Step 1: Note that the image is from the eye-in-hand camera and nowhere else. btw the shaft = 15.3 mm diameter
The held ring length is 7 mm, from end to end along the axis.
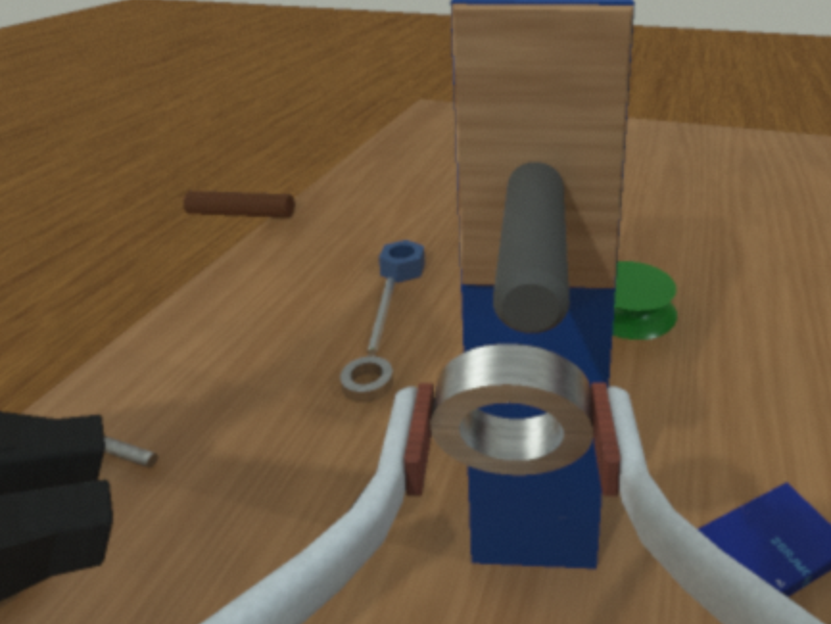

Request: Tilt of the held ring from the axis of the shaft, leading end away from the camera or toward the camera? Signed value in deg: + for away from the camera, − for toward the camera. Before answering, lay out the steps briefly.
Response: If it were straight, the held ring would be seen about 42° from end-on
It's seen about 57° from end-on
Its rear end leans 57 - 42 = 15° away from the camera, so its leading end points toward the camera
Final answer: -15
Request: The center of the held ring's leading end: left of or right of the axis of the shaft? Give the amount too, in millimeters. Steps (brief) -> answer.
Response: Leading end at [513, 391], shaft at [530, 308]
Gap along the axis ≈ 25.3 mm
Pushed straight on, it lands at [519, 298]
Its miss has a component of 11.6 px left
Scale that way ≈ 5.11 px/mm
Offset = 11.6 / 5.11 = 2.3 mm
Final answer: left, 2.3 mm
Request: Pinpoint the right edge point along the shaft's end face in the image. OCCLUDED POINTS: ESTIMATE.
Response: [559, 309]
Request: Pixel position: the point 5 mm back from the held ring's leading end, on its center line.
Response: [511, 420]
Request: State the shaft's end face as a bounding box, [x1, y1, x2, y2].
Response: [502, 283, 559, 331]
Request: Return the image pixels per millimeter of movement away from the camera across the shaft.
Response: 4.2
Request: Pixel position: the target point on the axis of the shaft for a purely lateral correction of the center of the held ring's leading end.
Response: [527, 402]
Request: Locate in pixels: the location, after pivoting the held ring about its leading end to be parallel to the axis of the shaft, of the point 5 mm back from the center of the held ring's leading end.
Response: [512, 415]
